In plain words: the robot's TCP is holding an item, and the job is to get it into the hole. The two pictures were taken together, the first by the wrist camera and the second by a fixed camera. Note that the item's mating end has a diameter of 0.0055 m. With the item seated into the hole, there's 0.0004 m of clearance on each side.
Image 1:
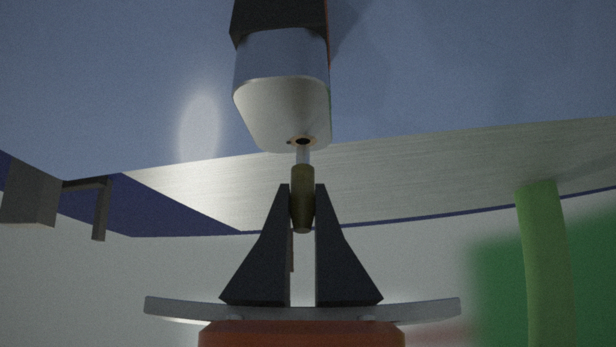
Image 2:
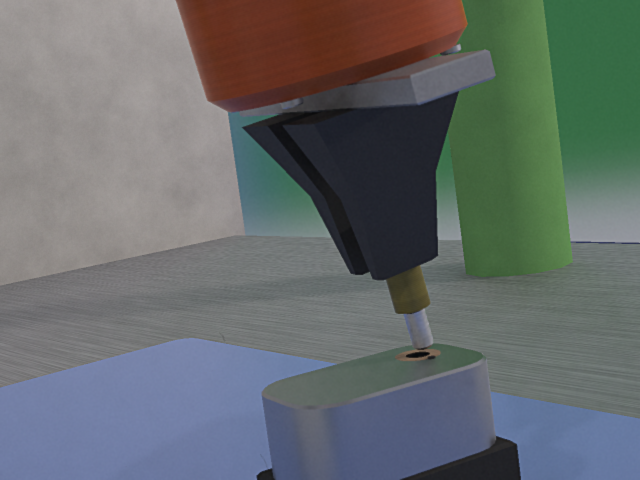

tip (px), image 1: (302, 147)
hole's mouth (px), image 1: (302, 141)
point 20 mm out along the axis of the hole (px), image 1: (304, 187)
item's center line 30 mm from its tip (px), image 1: (302, 214)
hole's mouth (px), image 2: (417, 355)
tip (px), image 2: (424, 347)
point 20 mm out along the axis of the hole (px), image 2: (408, 277)
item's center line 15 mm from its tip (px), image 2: (408, 292)
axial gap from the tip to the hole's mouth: 1.6 mm
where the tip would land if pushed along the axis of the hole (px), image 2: (424, 353)
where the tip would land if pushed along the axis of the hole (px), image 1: (302, 143)

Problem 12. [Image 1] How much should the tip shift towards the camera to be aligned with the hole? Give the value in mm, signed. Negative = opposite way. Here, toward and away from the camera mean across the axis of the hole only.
+2.0

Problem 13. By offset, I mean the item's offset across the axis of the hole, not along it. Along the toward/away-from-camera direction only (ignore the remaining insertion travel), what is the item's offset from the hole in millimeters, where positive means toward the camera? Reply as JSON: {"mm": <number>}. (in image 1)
{"mm": -2.0}

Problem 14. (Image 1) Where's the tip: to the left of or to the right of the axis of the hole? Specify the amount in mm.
0.0 mm

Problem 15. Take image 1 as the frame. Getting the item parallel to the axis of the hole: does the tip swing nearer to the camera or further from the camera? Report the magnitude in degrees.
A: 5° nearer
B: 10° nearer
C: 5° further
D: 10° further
B
